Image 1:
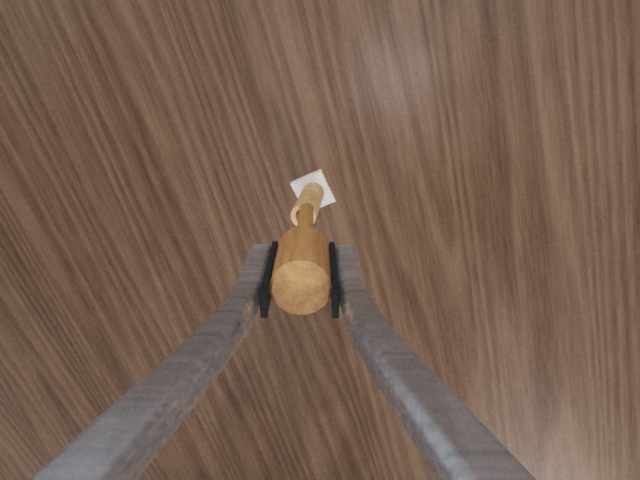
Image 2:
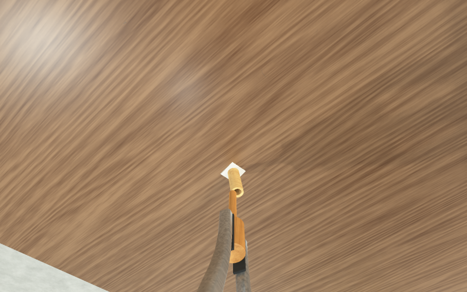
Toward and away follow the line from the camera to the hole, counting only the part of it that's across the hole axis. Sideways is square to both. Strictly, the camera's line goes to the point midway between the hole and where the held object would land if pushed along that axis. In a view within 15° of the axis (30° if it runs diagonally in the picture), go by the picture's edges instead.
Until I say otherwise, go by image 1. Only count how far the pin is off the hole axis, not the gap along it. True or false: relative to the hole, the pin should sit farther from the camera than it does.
True
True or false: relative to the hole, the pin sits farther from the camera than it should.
False
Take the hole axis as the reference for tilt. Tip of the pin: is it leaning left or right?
Left.
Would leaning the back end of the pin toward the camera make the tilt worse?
Yes
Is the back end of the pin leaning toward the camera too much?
Yes
